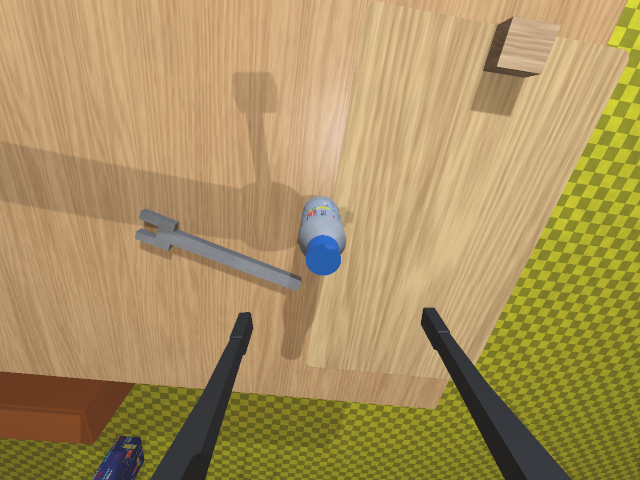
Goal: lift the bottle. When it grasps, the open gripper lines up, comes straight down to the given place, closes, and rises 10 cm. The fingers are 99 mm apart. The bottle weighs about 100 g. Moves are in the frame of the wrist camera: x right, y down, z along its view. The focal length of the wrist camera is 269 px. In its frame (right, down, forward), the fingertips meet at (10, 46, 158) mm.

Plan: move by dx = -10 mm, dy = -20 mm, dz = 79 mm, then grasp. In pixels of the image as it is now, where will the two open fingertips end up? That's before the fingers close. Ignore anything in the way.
(263, 271) and (375, 268)

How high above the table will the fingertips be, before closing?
99 mm

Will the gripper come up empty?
Yes.

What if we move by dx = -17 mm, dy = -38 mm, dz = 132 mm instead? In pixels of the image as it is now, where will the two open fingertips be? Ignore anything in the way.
(267, 248) and (359, 246)

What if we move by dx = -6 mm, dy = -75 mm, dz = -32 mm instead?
(221, 180) and (434, 175)

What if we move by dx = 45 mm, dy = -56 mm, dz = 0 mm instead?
(329, 225) and (498, 221)

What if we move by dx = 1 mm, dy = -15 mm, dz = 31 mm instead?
(265, 285) and (407, 281)

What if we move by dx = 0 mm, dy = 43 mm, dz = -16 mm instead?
(244, 411) and (432, 406)

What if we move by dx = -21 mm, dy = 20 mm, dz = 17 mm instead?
(226, 343) and (379, 339)

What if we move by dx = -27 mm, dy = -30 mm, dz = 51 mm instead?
(234, 262) and (362, 259)
